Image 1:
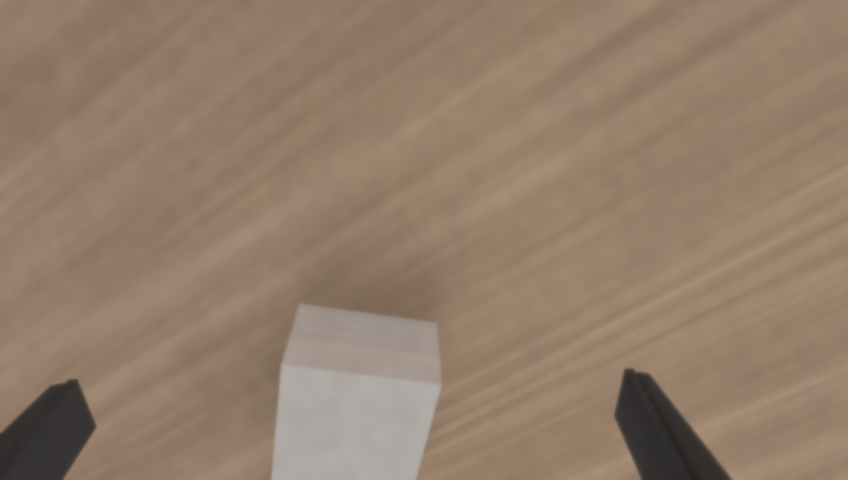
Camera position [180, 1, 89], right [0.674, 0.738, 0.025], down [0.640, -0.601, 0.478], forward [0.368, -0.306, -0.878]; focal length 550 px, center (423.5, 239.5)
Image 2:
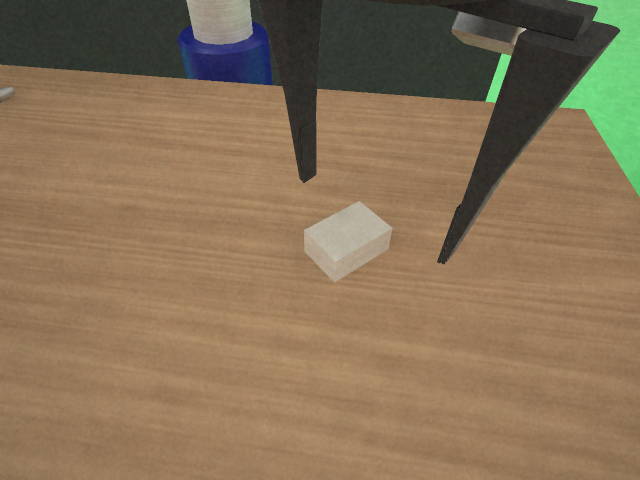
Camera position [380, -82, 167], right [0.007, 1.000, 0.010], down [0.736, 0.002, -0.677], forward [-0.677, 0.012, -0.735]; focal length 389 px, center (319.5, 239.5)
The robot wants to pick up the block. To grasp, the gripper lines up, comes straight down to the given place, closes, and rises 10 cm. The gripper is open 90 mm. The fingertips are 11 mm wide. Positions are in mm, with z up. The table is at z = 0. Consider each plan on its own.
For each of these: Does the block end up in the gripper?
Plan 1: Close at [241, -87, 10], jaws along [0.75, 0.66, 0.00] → No.
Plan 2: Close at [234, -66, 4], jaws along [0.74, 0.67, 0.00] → Yes.
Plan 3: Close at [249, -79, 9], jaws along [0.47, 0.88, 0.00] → No.
